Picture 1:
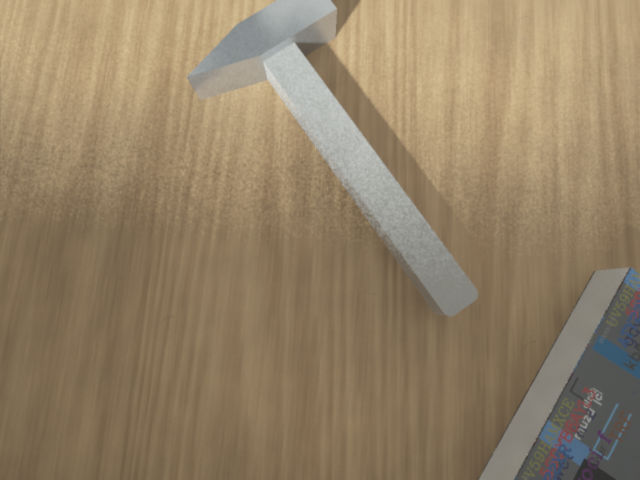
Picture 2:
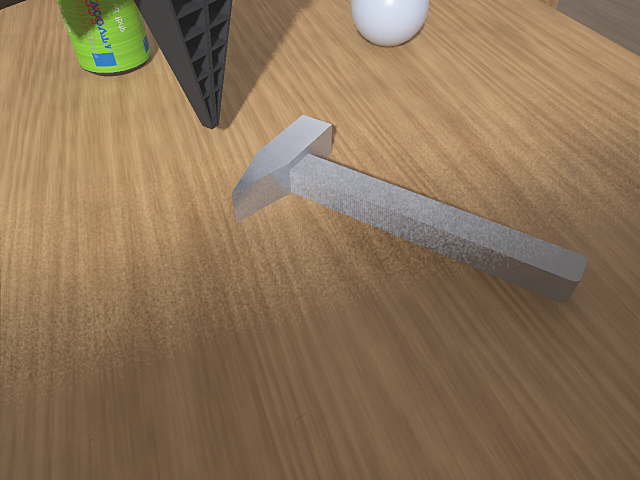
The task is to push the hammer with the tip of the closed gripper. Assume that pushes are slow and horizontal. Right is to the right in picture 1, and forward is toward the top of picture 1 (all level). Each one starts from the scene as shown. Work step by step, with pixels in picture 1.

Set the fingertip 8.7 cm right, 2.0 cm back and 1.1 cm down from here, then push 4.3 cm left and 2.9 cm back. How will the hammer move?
Center of mass: (283, 55)
Path: (380, 5) to (298, 55)
Looking along the push, its line passes 0.1 cm left of the center of mass.
That leaves almost no lever to turn it.
Answer: It slides along with almost no turn.

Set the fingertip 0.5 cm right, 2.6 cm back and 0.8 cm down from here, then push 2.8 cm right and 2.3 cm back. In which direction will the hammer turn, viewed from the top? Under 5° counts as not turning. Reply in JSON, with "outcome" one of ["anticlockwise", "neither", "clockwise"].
Center of mass: (283, 55)
Path: (224, 12) to (277, 53)
Looking along the push, its line passes 0.1 cm left of the center of mass.
That leaves almost no lever to turn it.
Answer: {"outcome": "neither"}
